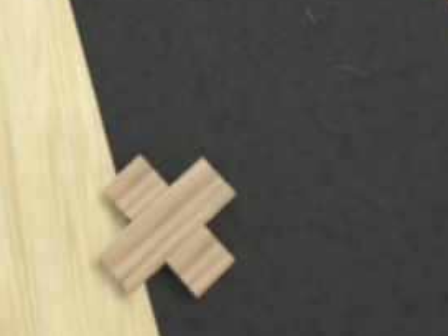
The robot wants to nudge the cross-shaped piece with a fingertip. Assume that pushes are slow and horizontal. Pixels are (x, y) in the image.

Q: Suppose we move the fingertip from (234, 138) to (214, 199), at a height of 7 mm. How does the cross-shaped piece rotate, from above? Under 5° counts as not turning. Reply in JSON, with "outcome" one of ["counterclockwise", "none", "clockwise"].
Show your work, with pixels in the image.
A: In the image, it goes mostly down.
The center of mass is at (168, 223).
The push's line passes right of the center of mass.
Pushing down, right of the center of mass, turns it clockwise.
Answer: {"outcome": "clockwise"}
